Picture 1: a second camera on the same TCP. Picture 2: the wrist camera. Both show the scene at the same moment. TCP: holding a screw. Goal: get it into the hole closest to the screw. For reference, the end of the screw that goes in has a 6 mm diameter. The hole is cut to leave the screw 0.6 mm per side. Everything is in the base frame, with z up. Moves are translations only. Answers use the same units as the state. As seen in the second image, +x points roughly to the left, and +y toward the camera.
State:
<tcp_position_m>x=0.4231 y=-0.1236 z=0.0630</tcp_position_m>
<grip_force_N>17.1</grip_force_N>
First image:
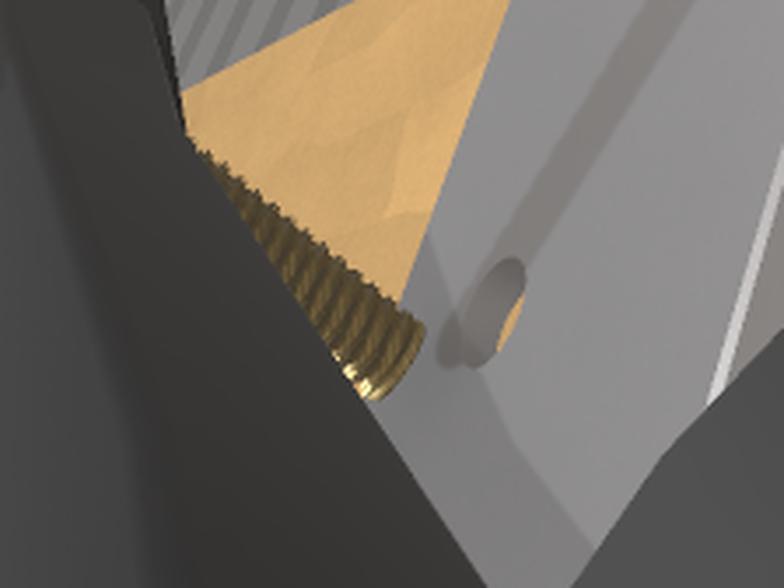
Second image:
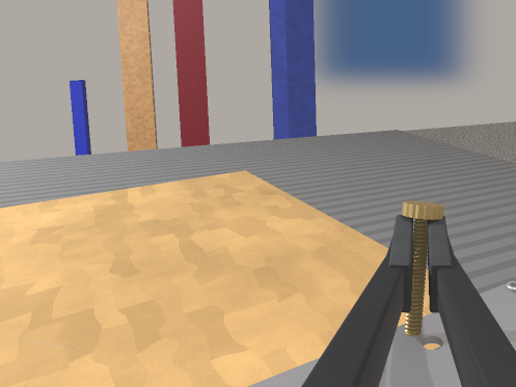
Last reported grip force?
17.1 N
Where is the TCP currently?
x=0.4231 y=-0.1236 z=0.0630
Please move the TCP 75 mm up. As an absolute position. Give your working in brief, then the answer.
Now at x=0.4231 y=-0.1236 z=0.0630
Move by x=0.0000 y=0.0000 z=0.0750
x: 0.4231 + 0.0000 = 0.4231
y: -0.1236 + 0.0000 = -0.1236
z: 0.0630 + 0.0750 = 0.1380
Answer: x=0.4231 y=-0.1236 z=0.1380
